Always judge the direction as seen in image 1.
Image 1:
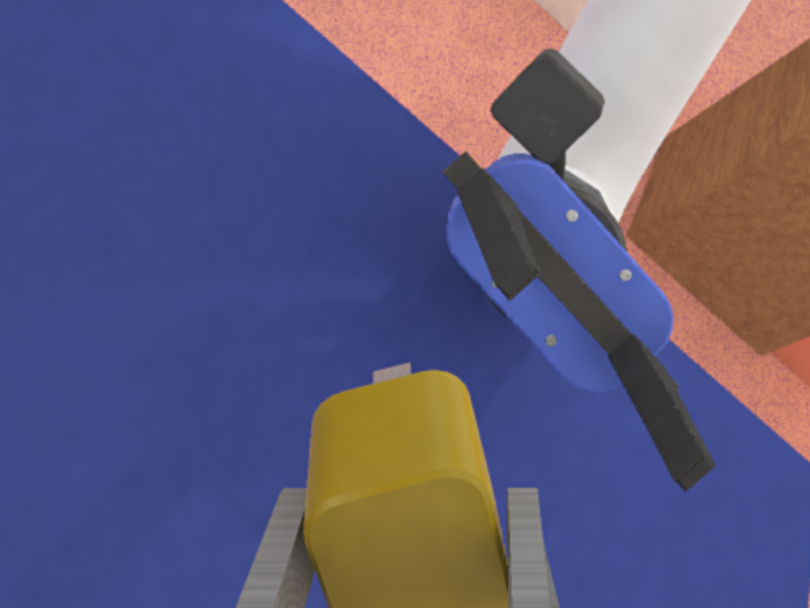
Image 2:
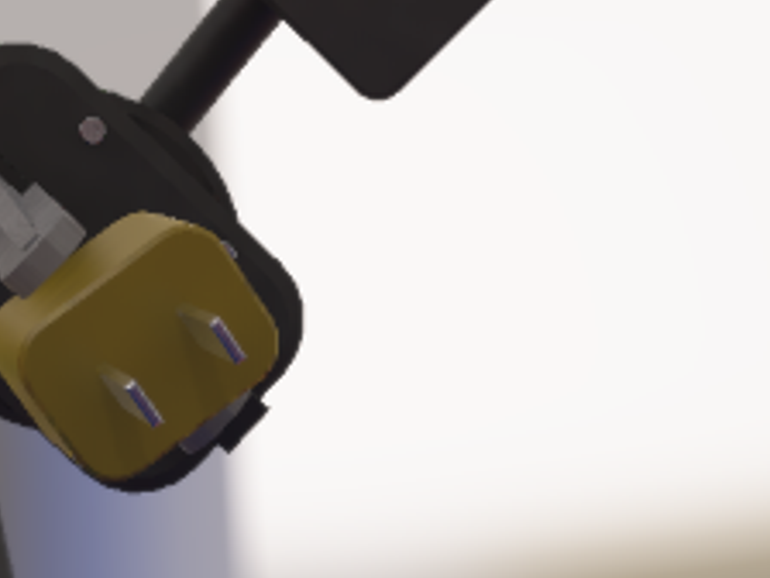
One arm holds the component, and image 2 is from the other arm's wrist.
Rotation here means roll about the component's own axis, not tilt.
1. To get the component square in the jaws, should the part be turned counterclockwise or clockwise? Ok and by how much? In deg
clockwise, 11°
